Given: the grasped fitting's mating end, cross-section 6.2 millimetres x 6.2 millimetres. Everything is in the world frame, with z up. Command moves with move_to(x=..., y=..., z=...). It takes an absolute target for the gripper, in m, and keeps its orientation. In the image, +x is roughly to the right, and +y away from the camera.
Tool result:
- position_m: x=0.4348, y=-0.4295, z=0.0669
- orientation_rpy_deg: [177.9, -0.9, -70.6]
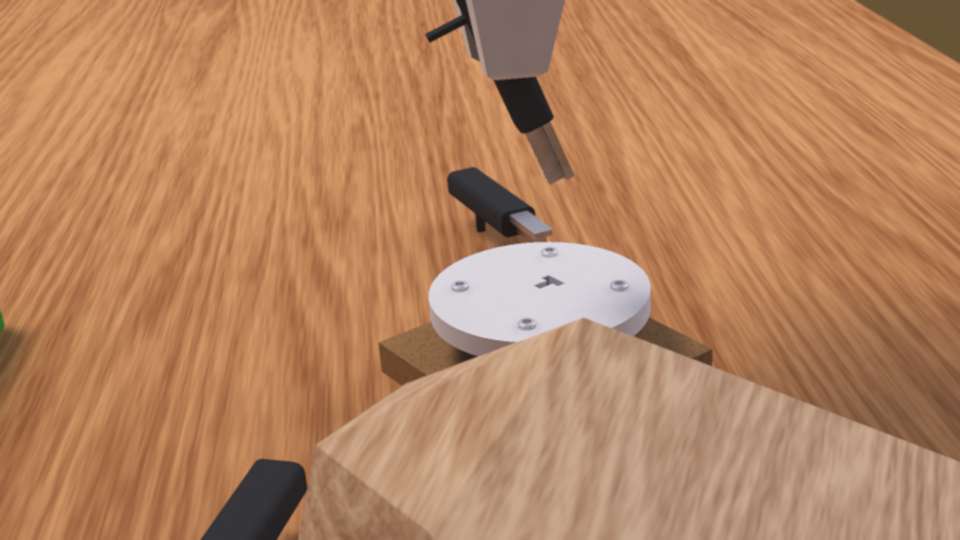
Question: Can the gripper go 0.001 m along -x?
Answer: move_to(x=0.4338, y=-0.4295, z=0.0669)

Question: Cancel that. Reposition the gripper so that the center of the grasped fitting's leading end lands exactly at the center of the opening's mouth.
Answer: move_to(x=0.4301, y=-0.4245, z=0.0364)
